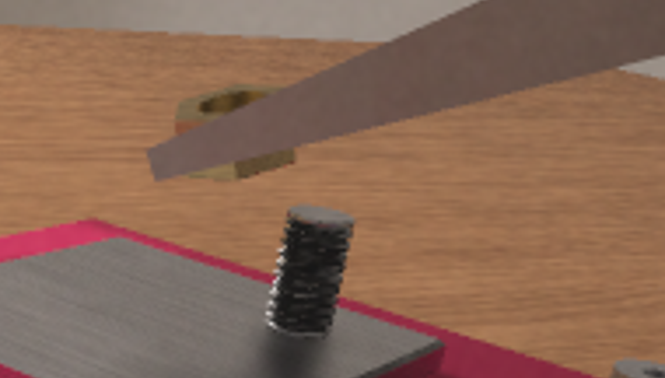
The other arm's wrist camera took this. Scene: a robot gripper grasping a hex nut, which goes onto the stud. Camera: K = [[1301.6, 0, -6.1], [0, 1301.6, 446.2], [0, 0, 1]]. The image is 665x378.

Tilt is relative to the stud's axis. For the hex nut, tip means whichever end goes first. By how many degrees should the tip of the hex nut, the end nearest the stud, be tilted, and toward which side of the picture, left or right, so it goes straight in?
16° to the left

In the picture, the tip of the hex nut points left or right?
right

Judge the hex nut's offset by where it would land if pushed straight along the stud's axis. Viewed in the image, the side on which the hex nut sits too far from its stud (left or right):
Left

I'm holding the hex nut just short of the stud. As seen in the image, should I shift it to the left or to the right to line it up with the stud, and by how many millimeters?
To the right, 13 mm

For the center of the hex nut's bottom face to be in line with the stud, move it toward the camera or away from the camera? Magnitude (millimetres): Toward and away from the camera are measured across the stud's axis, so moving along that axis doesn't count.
Hard to tell from this view: probably between 12 mm toward and 2 mm toward. I'd look again from closer, or from another side.

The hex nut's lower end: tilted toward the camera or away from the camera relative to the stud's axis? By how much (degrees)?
away, 8°

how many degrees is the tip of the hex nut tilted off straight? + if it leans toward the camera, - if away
-8°

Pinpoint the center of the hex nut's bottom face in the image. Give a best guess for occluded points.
(239, 160)

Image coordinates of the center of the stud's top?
(321, 213)

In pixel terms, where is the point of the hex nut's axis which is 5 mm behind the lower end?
(235, 126)

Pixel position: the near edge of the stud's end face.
(321, 221)

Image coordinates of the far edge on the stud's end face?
(321, 206)

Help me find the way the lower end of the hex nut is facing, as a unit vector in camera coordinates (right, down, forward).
[0.20, 0.86, 0.47]

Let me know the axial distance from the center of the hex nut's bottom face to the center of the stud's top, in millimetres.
5 mm

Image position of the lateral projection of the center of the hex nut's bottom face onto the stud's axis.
(328, 181)

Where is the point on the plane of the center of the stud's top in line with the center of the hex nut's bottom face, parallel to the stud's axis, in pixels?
(233, 192)

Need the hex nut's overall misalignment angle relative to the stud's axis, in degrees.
18°
